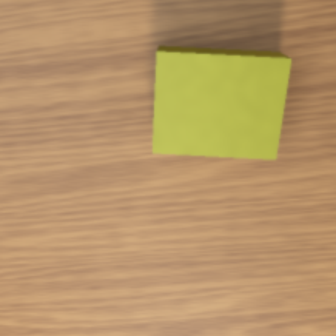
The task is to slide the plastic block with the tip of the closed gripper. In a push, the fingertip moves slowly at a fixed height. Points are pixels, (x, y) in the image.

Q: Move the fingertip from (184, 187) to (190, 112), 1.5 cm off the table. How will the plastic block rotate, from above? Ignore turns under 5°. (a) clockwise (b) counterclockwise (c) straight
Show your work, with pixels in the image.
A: In the image, it goes mostly up.
The center of mass is at (216, 101).
The push's line passes left of the center of mass.
Pushing up, left of the center of mass, turns it clockwise.
Answer: a
